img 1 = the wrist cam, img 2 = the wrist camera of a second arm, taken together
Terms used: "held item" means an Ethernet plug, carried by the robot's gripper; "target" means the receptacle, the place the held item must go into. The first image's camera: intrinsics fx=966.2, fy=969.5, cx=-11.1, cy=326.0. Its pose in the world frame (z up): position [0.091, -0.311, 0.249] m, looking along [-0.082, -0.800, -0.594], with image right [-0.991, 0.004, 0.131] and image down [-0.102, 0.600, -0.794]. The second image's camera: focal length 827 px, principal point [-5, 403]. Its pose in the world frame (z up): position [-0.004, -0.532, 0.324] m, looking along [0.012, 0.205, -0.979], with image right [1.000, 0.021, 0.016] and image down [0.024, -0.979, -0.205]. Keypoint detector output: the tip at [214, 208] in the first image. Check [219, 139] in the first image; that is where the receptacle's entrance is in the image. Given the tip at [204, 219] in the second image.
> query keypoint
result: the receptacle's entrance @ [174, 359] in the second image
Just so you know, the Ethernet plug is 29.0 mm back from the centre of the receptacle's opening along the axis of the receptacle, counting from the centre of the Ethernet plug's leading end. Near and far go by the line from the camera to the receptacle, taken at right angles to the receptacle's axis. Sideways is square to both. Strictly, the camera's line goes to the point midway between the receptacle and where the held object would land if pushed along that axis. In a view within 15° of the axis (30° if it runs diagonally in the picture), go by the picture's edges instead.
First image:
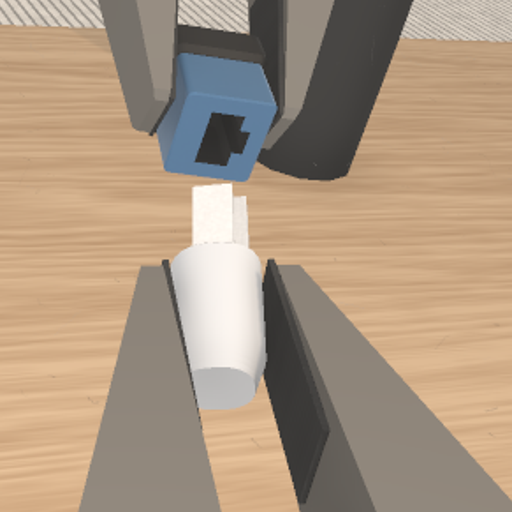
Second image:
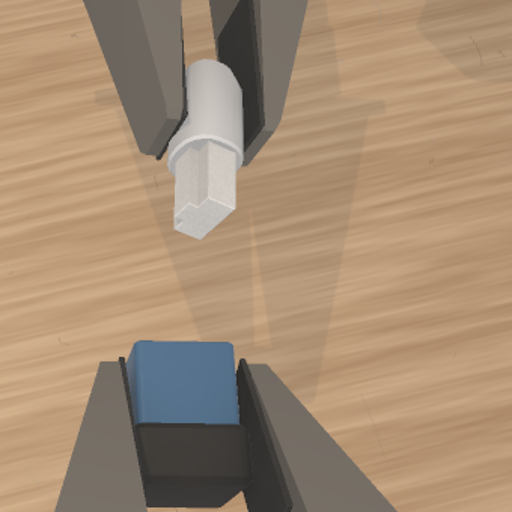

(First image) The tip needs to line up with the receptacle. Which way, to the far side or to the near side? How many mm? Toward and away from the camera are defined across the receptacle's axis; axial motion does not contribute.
Far side, 6.4 mm

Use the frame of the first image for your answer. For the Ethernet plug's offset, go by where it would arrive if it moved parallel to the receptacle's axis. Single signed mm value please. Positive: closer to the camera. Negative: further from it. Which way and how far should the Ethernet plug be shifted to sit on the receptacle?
-6.4

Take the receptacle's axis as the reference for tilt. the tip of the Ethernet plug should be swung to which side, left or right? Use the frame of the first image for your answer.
left

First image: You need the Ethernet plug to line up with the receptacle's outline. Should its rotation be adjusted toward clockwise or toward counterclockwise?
It should be adjusted toward clockwise.

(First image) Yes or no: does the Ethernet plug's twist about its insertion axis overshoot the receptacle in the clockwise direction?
No

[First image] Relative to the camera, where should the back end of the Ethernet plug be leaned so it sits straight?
Toward the camera

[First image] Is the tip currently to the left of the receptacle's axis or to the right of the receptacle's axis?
Left

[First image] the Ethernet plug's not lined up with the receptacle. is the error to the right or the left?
to the left
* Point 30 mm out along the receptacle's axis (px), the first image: [246, 232]
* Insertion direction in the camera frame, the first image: [0.01, -0.69, 0.72]
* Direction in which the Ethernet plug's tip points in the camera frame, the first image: [0.14, -0.77, 0.63]
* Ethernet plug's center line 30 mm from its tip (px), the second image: [205, 111]
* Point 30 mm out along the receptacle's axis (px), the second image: [166, 224]
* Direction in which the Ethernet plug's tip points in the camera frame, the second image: [-0.12, 0.89, -0.45]
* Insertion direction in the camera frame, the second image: [-0.02, 0.95, -0.32]
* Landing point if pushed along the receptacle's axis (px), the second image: [213, 353]
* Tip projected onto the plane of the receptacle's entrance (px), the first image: [192, 120]
